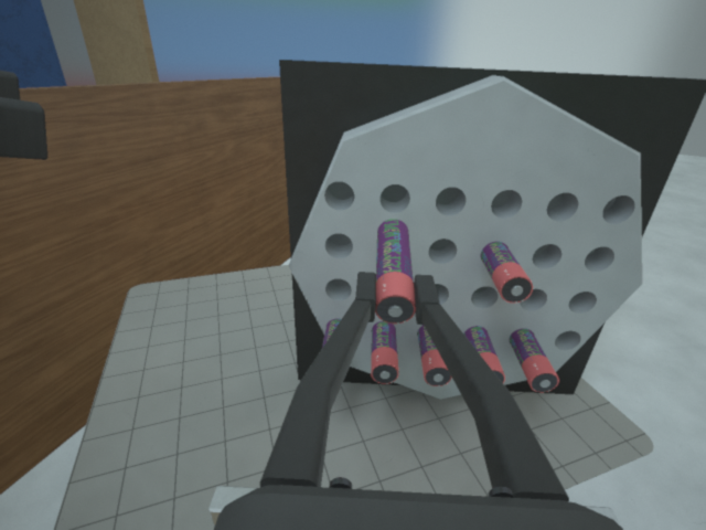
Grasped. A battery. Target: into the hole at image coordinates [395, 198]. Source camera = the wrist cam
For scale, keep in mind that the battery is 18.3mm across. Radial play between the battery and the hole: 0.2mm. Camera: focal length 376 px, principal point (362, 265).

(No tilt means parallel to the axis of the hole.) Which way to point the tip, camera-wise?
Away from the camera.

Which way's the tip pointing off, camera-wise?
Toward the camera.

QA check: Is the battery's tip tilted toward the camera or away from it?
The tip is tilted 8° toward the camera.

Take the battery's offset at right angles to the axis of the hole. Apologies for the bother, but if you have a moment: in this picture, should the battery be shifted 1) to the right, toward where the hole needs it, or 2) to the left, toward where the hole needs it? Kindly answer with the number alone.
1

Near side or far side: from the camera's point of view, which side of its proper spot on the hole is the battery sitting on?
Far side

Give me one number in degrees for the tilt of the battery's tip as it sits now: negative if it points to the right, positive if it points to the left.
-2°

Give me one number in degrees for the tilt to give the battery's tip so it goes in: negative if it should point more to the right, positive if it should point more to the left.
+2°

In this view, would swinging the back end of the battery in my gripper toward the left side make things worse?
Yes
